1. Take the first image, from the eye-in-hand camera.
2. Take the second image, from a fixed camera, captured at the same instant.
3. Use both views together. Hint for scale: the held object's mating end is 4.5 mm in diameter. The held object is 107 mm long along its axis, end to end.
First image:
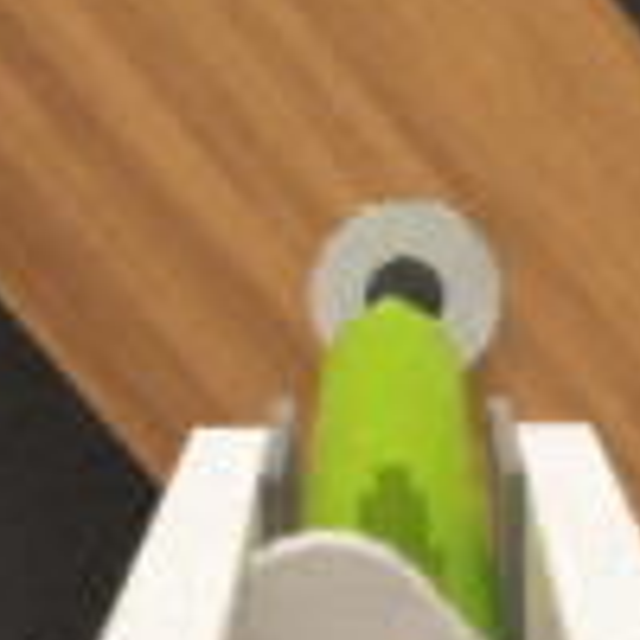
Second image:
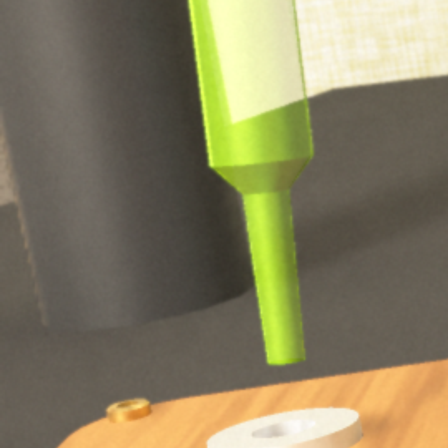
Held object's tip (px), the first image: (391, 320)
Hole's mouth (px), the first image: (404, 297)
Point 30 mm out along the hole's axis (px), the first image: (405, 335)
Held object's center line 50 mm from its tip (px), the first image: (392, 488)
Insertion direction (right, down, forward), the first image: [0.02, -0.19, 0.98]
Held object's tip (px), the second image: (286, 361)
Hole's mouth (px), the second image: (283, 428)
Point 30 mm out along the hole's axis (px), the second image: (221, 125)
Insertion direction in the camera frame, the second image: [0.16, 0.94, 0.29]
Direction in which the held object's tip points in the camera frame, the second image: [0.10, 0.97, 0.22]
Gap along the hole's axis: 7 mm
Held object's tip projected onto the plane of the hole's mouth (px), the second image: (299, 425)
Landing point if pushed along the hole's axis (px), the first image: (391, 312)
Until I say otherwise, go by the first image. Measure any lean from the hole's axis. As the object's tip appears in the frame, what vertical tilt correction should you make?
Tip tilted down
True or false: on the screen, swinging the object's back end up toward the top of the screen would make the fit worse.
False
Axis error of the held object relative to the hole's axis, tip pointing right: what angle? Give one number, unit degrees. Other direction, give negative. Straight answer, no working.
0
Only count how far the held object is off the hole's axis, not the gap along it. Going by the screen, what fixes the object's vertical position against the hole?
Bring it higher
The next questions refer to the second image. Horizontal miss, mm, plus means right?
2 mm
